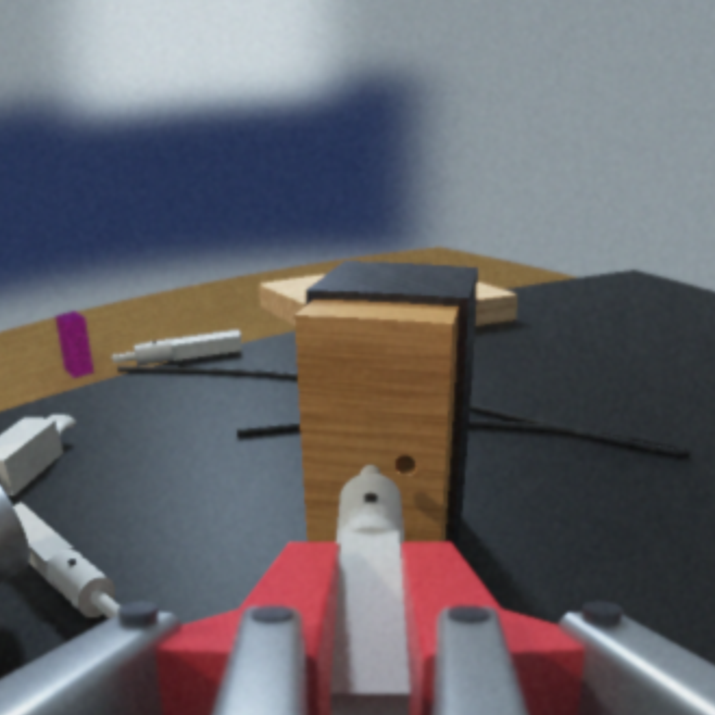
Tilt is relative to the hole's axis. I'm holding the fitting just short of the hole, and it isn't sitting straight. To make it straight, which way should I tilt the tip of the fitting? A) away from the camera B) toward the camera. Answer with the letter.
B
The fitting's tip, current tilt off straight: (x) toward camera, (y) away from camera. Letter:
y
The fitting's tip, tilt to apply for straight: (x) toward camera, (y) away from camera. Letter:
x
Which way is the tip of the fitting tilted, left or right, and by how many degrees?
Left, 9.8 degrees
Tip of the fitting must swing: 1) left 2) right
2
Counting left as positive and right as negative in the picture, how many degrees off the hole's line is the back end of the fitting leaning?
-9.8°
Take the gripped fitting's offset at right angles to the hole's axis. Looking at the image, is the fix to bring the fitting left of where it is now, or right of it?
The fix is to bring it right.
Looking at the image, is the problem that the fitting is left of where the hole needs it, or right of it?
It's left of it.
